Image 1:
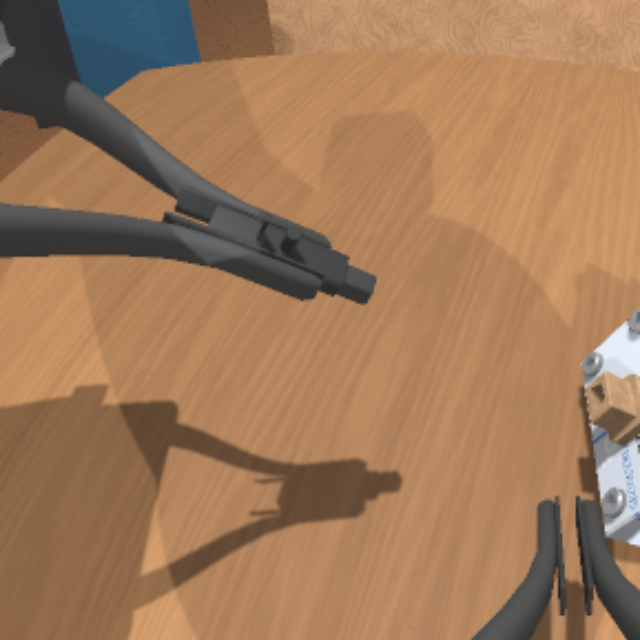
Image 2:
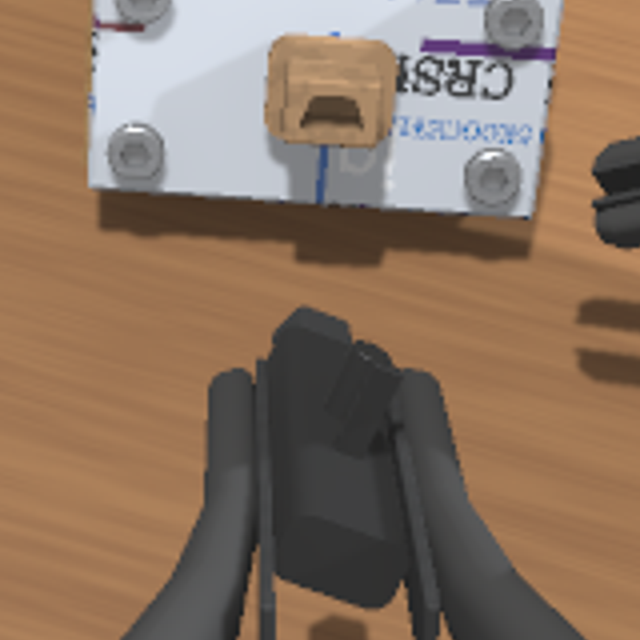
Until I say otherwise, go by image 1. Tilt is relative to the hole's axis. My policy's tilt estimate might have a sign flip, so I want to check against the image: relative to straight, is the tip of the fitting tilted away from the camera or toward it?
The tip is tilted away from the camera.

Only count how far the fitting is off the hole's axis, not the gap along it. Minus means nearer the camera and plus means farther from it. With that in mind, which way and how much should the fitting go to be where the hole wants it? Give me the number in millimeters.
-2.3 mm

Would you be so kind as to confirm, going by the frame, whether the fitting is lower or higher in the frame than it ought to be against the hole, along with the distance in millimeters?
Higher, 2.2 mm

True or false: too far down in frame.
False

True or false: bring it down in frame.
True
